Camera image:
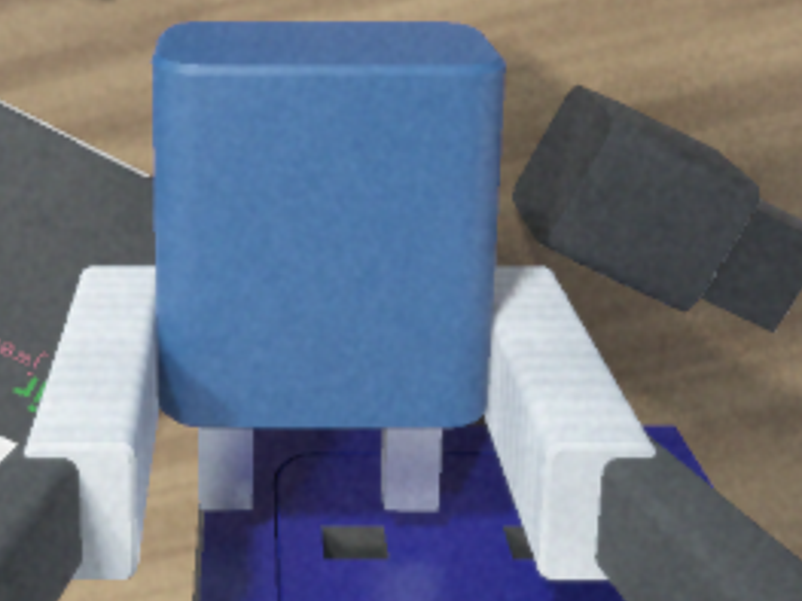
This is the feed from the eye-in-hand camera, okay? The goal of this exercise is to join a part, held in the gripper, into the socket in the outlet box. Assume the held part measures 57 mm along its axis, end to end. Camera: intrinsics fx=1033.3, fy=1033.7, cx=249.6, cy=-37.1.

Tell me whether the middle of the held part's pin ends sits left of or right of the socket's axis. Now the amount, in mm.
15 mm left

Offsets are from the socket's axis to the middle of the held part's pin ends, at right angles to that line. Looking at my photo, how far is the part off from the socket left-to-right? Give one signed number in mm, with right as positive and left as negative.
-15 mm

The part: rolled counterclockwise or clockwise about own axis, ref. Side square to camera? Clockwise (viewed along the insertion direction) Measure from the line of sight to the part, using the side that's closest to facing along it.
Counterclockwise
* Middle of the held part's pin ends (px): (317, 501)
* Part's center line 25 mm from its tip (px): (320, 312)
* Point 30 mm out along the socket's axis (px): (457, 312)
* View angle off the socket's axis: 50°
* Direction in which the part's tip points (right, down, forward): [0.00, 0.98, 0.20]
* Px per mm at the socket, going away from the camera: 6.3
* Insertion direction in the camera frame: [0.00, 0.98, 0.20]
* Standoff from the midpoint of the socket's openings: 4 mm
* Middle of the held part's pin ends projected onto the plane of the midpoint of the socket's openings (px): (317, 527)
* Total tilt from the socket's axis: 0°
